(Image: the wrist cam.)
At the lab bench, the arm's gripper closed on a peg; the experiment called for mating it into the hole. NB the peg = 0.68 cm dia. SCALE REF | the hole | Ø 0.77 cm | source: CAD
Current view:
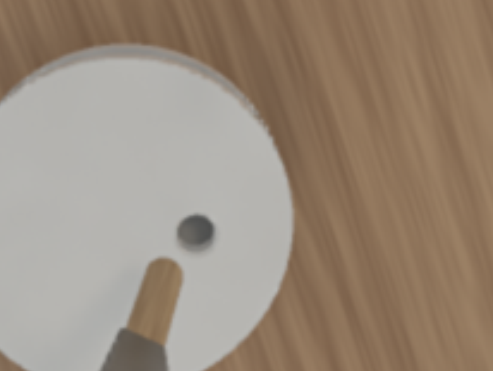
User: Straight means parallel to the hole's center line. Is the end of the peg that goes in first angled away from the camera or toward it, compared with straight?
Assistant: toward

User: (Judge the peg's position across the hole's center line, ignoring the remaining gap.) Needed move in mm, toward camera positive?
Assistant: 0.8 mm

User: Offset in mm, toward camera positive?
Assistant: -0.8 mm

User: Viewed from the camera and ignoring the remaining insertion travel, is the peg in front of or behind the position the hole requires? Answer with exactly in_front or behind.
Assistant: behind

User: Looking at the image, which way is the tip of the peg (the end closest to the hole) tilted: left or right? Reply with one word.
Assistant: right

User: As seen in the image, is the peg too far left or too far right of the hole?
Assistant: Too far left

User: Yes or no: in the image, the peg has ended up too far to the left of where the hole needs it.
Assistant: Yes
